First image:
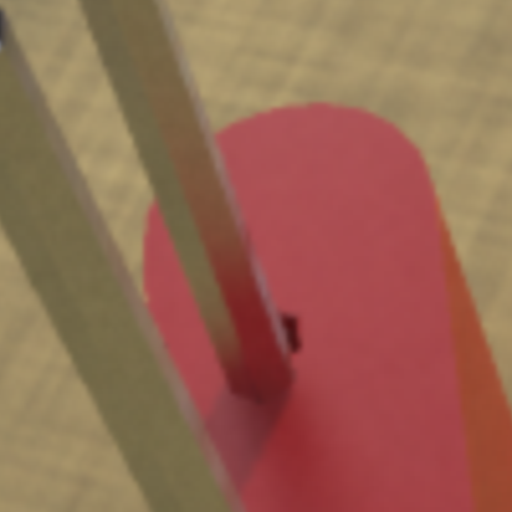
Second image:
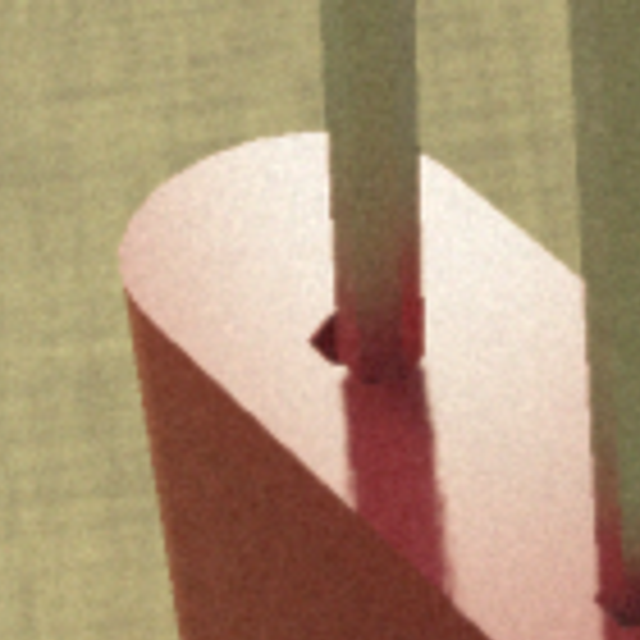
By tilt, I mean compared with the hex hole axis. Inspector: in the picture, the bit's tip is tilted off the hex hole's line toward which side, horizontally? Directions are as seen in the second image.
Left
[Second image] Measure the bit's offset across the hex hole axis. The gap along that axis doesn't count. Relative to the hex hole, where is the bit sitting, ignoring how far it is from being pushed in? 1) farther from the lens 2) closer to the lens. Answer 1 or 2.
2
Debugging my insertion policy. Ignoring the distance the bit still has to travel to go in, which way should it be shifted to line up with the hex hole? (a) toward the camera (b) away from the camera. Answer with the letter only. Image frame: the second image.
b
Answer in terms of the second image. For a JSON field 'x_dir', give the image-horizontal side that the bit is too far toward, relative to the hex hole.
right
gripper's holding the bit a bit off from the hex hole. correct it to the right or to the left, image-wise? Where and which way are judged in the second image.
to the left
